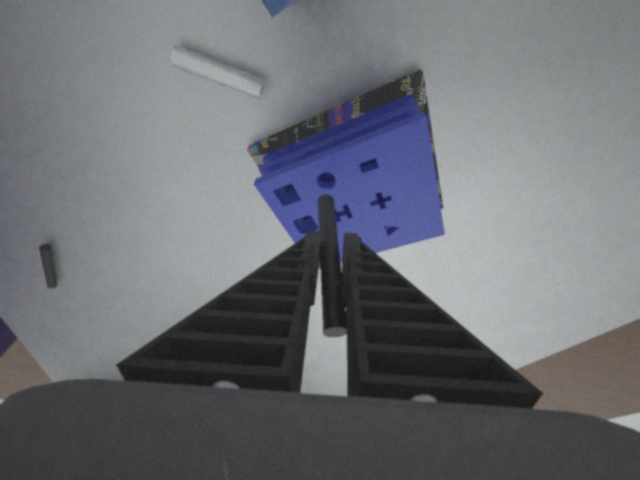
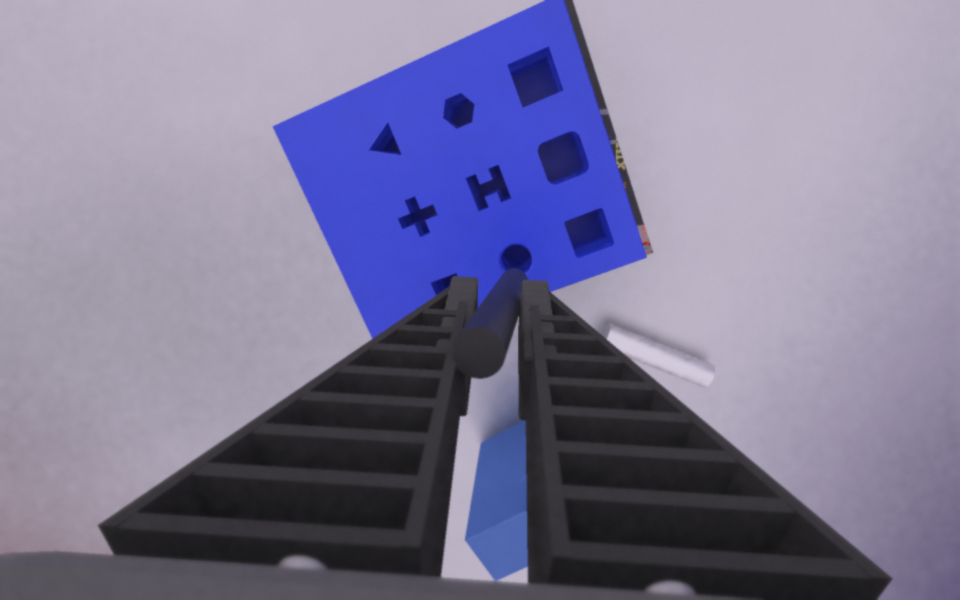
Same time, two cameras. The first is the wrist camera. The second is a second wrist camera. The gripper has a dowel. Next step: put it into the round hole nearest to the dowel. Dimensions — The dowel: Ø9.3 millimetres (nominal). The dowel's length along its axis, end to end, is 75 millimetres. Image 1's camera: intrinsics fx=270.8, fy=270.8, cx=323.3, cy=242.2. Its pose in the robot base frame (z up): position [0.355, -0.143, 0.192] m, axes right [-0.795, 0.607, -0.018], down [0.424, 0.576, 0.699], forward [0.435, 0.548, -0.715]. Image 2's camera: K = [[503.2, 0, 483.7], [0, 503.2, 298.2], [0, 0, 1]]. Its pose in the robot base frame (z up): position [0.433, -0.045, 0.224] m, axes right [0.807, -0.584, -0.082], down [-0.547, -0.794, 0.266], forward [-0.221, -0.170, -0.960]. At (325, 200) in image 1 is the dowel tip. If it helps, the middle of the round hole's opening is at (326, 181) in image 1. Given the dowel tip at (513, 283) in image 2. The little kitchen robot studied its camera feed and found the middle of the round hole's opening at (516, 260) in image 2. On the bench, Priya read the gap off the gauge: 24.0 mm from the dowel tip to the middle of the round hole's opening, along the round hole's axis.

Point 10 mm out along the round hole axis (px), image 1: (325, 190)
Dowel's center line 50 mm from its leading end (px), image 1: (331, 276)
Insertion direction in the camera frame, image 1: [0.02, -0.70, 0.71]
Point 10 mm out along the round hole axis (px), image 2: (515, 266)
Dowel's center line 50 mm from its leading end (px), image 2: (495, 319)
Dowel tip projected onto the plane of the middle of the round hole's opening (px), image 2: (515, 267)
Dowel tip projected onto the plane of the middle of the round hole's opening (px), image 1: (326, 177)
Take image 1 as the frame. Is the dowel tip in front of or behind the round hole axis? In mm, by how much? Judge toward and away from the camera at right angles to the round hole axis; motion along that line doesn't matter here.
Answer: In front, 2.5 mm
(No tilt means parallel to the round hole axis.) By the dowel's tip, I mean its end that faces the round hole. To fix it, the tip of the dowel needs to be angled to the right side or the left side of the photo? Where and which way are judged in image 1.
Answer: It needs to be angled to the right side.
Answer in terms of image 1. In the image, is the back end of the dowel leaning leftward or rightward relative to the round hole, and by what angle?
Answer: Rightward, 3.4°
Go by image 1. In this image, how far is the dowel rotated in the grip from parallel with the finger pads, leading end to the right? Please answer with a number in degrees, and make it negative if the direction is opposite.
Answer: -5.7
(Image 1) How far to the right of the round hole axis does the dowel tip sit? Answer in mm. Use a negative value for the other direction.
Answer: 0.1
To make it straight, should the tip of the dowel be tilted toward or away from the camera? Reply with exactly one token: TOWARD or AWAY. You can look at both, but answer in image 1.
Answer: AWAY
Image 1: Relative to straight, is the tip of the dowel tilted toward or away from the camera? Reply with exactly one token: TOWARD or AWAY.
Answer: TOWARD
